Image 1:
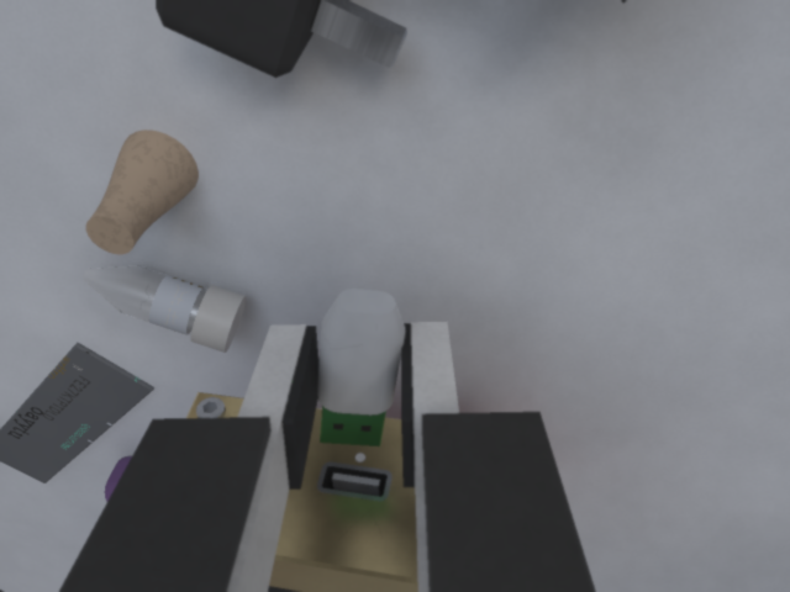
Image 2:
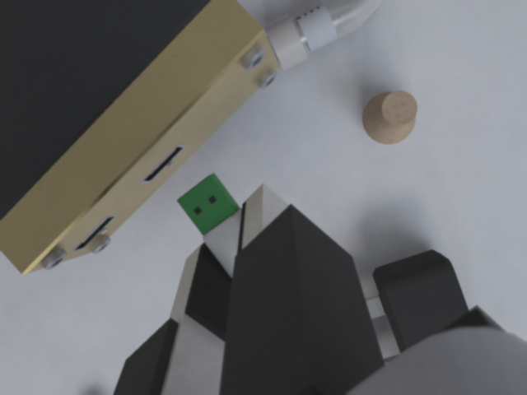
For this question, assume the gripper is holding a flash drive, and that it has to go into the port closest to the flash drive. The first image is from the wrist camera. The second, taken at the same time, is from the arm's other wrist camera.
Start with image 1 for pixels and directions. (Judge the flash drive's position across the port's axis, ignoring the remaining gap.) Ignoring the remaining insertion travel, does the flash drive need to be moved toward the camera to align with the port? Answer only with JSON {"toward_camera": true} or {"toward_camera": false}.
{"toward_camera": true}
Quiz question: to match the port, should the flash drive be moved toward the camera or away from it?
Toward it
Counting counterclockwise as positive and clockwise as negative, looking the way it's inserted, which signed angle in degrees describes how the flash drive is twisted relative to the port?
11°
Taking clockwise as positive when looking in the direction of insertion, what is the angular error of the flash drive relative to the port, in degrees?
-11°
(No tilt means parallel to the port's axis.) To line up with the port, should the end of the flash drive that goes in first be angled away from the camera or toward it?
away
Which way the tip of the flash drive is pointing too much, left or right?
It points too much to the left.
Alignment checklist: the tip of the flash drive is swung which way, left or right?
left
